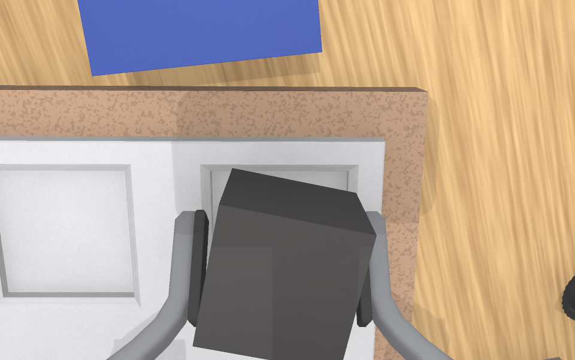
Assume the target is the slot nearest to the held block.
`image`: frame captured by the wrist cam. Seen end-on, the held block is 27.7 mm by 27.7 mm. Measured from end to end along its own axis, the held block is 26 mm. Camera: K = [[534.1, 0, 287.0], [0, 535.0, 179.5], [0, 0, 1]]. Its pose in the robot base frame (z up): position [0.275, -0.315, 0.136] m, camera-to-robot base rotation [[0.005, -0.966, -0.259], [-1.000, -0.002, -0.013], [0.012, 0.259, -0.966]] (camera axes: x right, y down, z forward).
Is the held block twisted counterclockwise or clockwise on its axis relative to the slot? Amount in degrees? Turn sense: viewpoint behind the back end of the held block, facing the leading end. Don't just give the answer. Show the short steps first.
Across its leading end, its midline runs from (221,226) to (341,250)
Matched to the slot, that would run from (220,238) to (343,238)
So it's rolled about 12° clockwise
=> clockwise, 12 deg

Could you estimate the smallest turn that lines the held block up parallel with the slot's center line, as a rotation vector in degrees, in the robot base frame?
[0, 0, 0]

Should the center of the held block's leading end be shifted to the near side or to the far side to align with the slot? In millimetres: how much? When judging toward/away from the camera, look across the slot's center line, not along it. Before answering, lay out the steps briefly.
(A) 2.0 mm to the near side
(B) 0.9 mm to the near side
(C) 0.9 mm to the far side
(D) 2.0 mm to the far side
Leading end at (281,238), slot at (279,239)
Gap along the axis ≈ 4.9 mm
Pushed straight in, it lands at (281,231)
Its miss has a component of 8.2 px to the near side
Scale that way ≈ 4.01 px/mm
Offset = 8.2 / 4.01 = 2.0 mm
=> D

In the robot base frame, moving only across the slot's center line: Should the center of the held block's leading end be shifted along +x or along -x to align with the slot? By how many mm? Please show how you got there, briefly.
Move right ≈ -0.6 mm, along [0.00, -1.00, 0.00]
Move to the far side ≈ 2.0 mm, along [-1.00, 0.00, 0.00]
x: -0.6 × 0.0 + 2.0 × -1.0 = -2.0 mm
=> -x, 2.0 mm

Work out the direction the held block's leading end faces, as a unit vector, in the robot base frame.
[0.00, 0.00, -1.00]

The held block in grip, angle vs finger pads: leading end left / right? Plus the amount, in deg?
0 deg

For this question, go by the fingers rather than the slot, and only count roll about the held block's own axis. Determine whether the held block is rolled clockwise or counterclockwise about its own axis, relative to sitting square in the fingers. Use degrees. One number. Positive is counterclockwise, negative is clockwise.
-12

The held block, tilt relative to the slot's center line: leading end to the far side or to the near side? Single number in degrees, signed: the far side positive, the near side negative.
0

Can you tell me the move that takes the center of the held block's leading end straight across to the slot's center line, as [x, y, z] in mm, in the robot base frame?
[-2.0, 0.6, 0.0]
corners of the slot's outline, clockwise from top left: (209,173), (349,173), (344,300), (213,301)
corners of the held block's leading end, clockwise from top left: (232,167), (356,192), (327,304), (210,282)
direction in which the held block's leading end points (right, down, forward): [-0.01, -0.26, 0.97]
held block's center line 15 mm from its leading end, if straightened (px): (281,266)
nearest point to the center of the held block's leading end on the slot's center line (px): (279,247)
